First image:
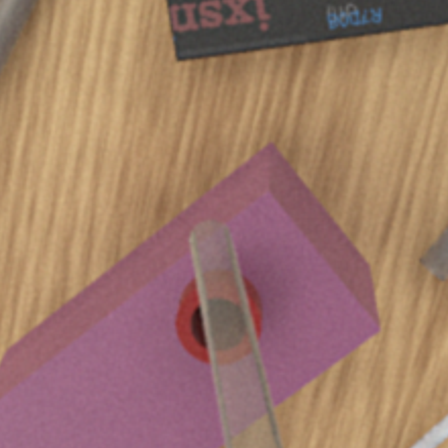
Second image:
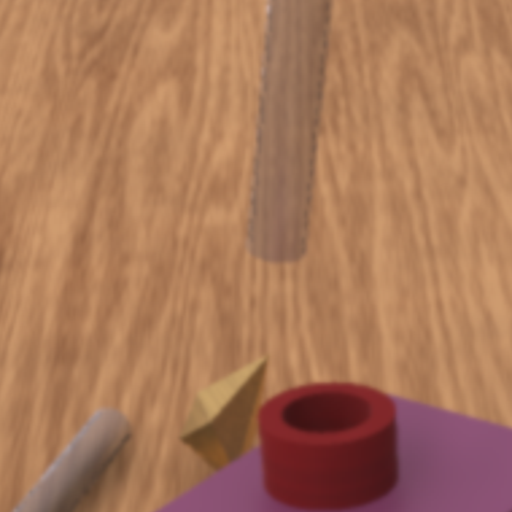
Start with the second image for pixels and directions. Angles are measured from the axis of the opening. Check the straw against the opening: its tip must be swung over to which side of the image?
Right

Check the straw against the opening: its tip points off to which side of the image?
Left

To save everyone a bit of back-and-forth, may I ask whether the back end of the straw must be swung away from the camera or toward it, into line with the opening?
Away

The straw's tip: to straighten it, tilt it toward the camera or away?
Toward, by 4.8°.

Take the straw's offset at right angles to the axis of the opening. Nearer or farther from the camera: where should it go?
nearer

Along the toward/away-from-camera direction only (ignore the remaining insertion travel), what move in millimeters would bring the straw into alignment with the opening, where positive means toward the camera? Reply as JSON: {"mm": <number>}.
{"mm": 22.6}

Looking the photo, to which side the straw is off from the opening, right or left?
Left
